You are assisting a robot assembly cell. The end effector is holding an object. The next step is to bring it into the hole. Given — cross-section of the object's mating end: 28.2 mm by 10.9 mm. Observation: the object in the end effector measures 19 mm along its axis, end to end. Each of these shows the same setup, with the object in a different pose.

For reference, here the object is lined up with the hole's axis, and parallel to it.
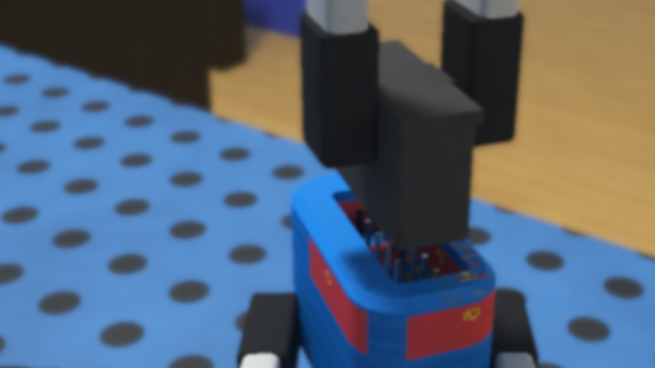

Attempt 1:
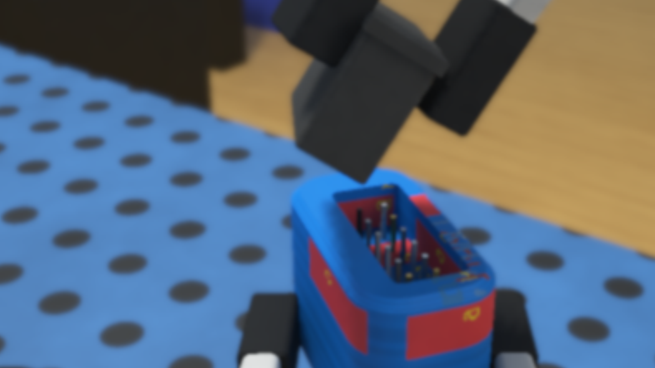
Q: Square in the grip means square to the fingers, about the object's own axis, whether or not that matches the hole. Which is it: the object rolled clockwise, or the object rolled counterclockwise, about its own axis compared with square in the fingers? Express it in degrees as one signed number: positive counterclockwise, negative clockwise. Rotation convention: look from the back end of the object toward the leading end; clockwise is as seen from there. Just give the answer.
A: -17
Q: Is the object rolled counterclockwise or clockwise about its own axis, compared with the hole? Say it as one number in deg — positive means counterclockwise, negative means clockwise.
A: -17
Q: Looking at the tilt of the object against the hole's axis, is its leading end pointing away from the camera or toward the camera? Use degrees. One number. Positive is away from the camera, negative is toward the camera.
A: -11
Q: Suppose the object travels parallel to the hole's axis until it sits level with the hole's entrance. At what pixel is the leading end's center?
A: [325, 229]

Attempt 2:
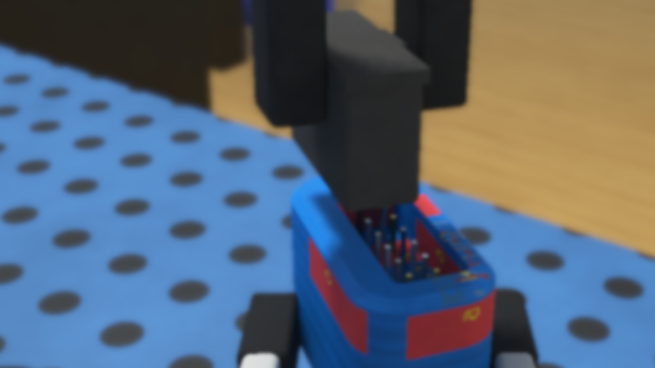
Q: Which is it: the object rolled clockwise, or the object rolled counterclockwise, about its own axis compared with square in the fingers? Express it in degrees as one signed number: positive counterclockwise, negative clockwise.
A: 0
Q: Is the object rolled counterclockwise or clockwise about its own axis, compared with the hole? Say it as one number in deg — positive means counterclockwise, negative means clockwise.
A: 0
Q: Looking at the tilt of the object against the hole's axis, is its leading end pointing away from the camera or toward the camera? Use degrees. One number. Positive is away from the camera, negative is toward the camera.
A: -1
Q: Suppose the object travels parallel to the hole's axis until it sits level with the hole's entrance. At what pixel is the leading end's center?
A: [350, 221]

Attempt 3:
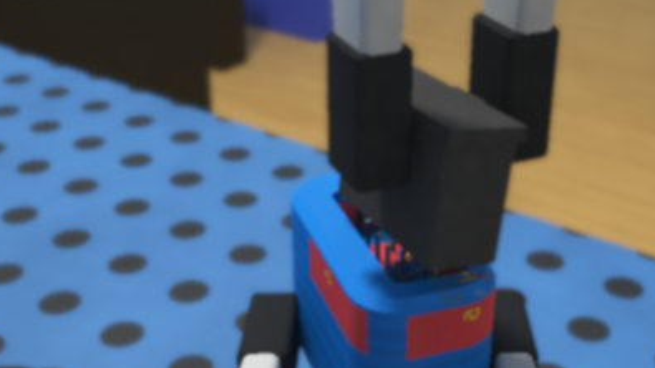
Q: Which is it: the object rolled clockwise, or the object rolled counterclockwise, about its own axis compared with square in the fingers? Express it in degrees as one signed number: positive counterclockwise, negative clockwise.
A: 3
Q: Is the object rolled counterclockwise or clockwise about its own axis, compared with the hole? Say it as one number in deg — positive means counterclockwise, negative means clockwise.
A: 6
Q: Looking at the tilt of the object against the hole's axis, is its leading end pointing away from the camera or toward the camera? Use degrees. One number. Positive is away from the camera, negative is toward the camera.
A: -7
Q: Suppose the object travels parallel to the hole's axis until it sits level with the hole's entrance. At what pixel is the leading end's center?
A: [410, 249]

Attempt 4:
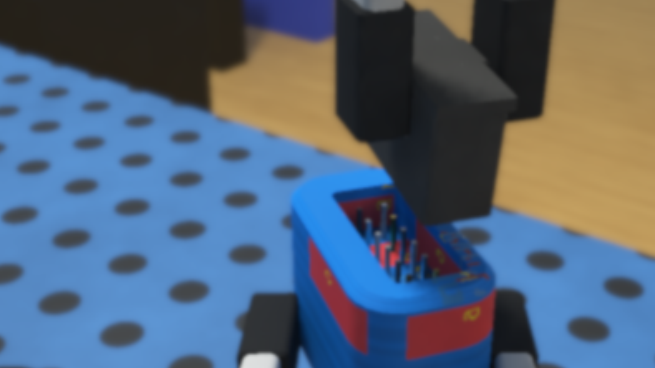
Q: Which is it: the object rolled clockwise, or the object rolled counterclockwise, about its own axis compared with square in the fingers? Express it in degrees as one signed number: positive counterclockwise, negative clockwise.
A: 0
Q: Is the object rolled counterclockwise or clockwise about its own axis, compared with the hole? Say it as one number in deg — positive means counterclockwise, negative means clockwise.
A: 0
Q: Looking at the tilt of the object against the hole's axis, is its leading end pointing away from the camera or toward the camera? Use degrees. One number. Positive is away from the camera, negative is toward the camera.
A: 6
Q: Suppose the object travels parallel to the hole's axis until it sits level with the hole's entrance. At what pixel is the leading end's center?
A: [418, 213]

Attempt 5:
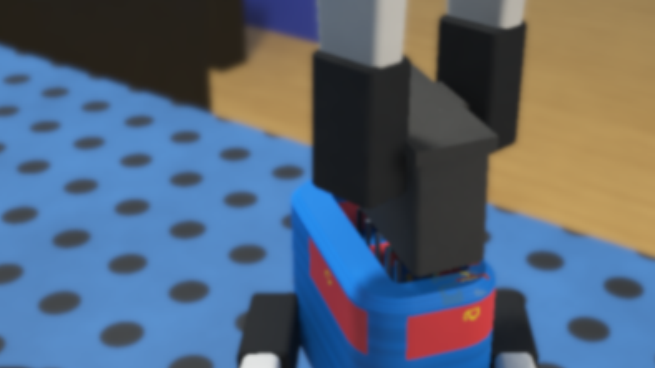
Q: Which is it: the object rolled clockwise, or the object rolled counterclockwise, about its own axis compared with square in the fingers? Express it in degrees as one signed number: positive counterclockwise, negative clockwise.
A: -25
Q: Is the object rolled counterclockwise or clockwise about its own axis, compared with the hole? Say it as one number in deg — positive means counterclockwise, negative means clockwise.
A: 2
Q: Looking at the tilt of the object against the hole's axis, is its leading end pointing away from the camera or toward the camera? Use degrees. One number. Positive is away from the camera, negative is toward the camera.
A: 3
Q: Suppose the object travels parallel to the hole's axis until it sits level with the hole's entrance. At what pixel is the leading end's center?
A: [408, 234]

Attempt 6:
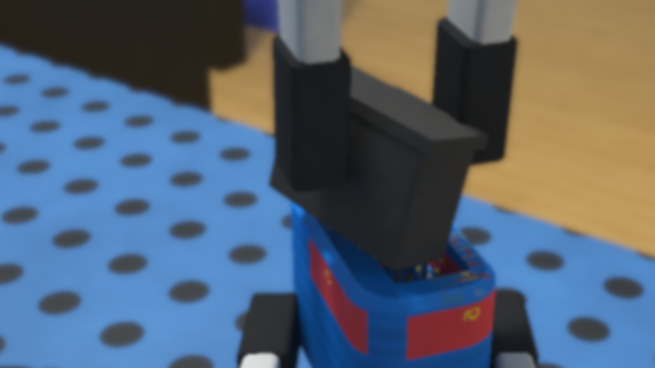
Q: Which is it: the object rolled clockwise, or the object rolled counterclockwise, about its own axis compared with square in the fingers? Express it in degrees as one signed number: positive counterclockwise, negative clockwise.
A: 23
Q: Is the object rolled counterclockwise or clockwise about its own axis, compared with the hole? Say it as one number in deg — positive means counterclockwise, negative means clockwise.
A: 23
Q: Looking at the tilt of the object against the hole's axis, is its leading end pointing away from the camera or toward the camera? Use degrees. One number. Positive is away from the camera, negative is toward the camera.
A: -5
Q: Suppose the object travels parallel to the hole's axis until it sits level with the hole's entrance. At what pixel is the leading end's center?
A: [352, 235]

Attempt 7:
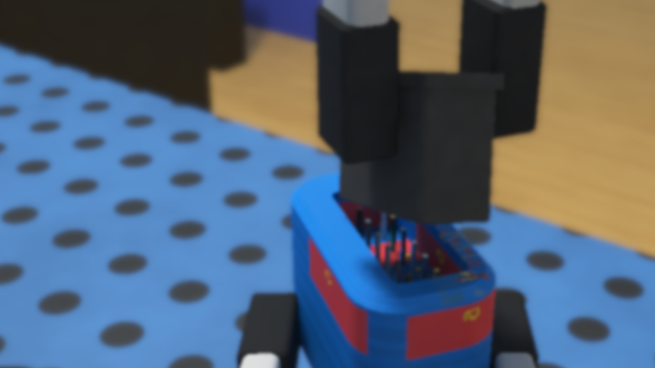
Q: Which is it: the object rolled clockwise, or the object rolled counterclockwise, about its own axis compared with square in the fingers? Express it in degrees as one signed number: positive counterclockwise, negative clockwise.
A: 2
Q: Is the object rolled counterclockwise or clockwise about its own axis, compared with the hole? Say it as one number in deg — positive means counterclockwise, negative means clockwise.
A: 3
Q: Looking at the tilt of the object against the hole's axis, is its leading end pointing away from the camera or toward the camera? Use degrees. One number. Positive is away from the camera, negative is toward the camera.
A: -21
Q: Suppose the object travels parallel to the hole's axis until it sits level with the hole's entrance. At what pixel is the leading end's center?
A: [407, 246]
